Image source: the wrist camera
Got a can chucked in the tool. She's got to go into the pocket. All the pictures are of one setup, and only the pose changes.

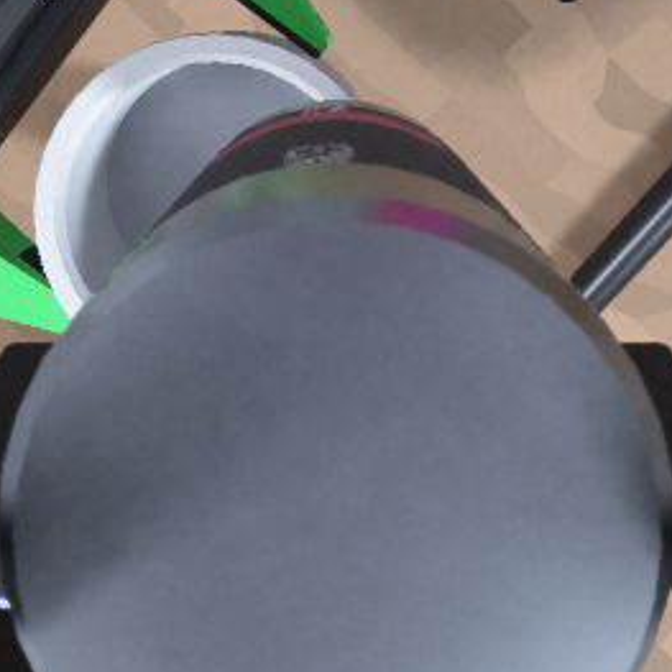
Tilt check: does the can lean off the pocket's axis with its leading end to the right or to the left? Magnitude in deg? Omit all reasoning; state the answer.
0 deg
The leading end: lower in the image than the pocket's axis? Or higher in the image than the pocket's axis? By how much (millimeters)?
3 mm lower
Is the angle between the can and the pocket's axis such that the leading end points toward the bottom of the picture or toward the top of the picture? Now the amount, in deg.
0 deg
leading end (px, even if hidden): (337, 253)

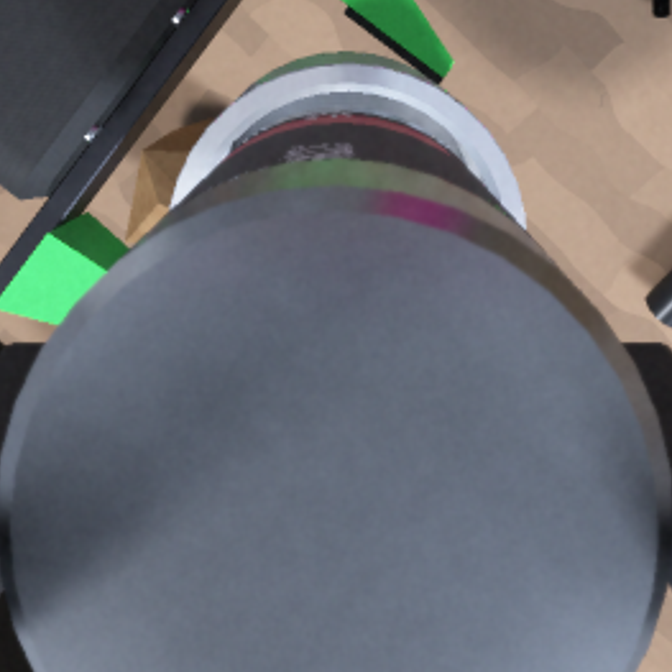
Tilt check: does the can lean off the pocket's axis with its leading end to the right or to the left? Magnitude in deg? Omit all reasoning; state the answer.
1 deg right
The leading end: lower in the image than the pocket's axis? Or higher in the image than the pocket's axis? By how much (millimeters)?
2 mm higher
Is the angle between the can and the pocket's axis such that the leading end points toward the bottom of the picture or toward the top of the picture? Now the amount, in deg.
2 deg down
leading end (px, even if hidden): (342, 260)

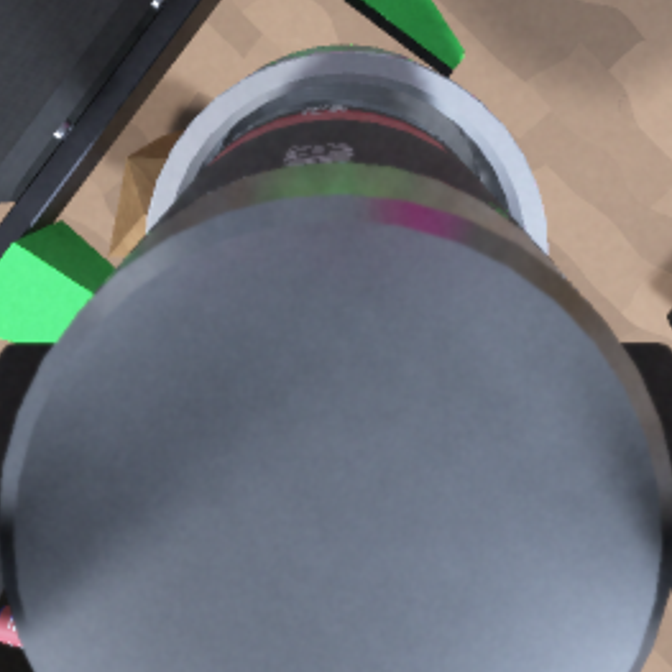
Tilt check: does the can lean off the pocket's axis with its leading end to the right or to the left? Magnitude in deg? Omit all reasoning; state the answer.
0 deg
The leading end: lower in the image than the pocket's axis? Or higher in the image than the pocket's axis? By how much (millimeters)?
0 mm
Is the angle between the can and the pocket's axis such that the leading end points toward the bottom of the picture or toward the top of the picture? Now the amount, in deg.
0 deg
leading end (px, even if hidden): (336, 253)

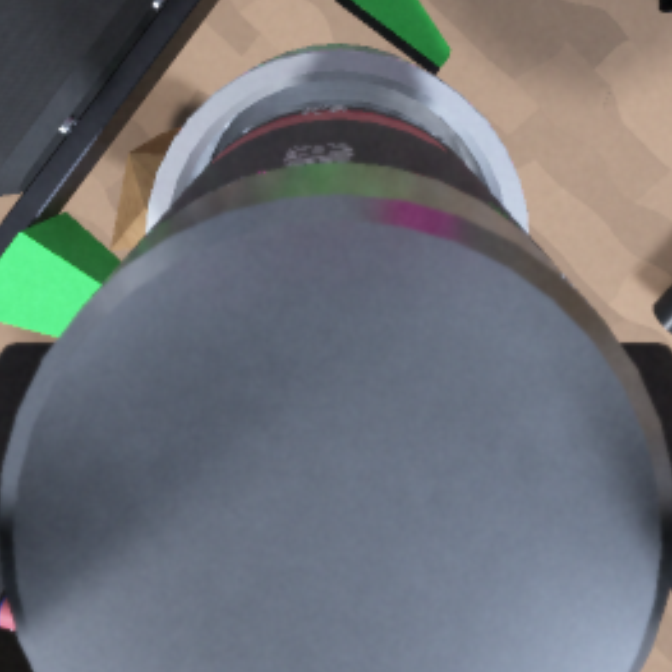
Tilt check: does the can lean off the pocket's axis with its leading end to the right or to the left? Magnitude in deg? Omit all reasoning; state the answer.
0 deg
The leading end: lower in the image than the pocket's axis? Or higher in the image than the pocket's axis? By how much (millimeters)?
0 mm
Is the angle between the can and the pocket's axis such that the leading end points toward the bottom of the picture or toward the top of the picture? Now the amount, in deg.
0 deg
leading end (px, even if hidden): (337, 253)
